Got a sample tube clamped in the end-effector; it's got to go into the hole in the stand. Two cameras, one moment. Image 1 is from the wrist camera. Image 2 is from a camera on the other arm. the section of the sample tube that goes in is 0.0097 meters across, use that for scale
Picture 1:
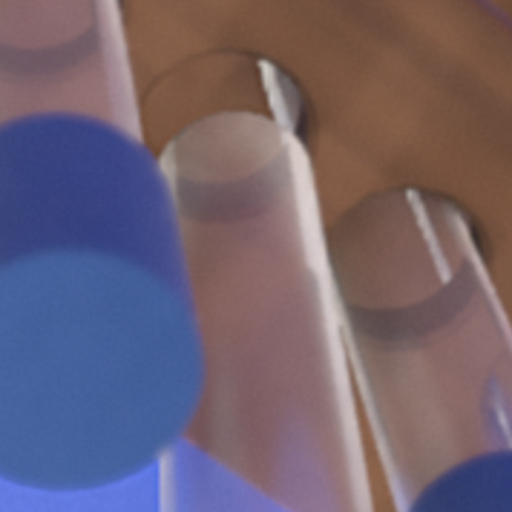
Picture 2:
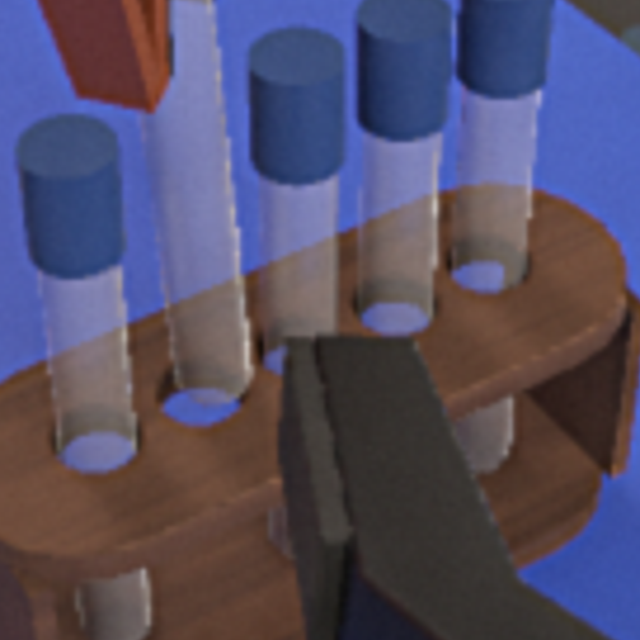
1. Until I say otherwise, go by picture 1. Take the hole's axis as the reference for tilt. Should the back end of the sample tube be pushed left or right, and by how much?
Right, 3°
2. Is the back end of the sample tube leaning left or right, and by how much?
Left, 3°
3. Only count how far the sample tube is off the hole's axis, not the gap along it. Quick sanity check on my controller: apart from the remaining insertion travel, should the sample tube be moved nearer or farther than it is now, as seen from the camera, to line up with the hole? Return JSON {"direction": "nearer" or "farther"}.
{"direction": "nearer"}
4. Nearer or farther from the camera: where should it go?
nearer
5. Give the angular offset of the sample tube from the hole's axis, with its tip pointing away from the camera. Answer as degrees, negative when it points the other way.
2
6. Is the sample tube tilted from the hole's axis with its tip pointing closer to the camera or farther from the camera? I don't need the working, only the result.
Farther
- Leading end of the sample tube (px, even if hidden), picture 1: (233, 178)
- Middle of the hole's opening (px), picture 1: (223, 137)
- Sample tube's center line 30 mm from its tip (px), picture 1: (256, 413)
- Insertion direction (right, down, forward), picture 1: [-0.07, -0.38, 0.92]
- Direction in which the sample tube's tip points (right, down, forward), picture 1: [0.00, -0.36, 0.93]
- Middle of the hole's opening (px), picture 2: (200, 390)
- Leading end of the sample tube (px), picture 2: (214, 379)
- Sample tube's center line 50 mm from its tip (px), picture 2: (176, 76)
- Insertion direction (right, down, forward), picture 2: [0.06, 0.76, 0.65]
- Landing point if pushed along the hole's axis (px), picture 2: (214, 391)
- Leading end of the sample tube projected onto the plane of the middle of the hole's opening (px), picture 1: (229, 163)
